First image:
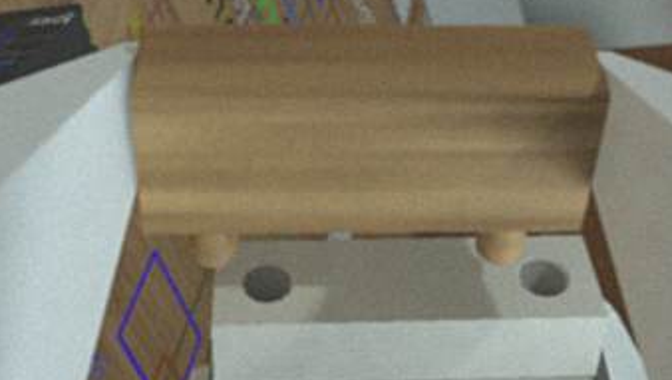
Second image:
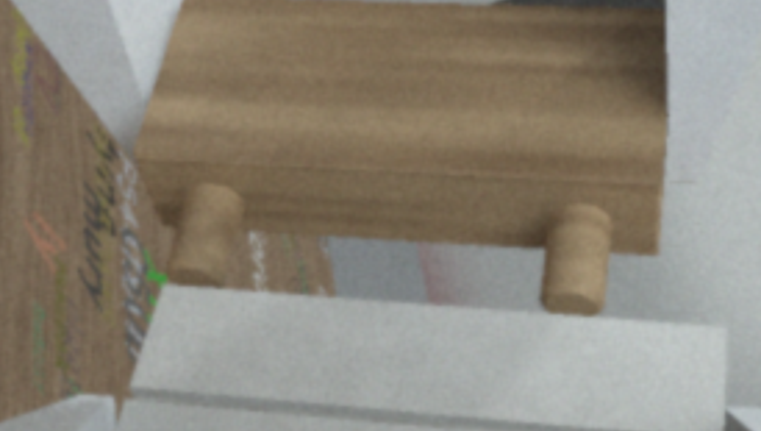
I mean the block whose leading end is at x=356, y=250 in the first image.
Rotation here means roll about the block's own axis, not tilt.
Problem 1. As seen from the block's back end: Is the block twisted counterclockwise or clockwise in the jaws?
Counterclockwise
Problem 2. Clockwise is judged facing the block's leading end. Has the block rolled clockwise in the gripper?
Yes
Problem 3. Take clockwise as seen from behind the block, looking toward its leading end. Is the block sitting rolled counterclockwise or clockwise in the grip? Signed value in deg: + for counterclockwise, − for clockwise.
+3
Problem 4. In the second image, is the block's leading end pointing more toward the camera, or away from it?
Toward
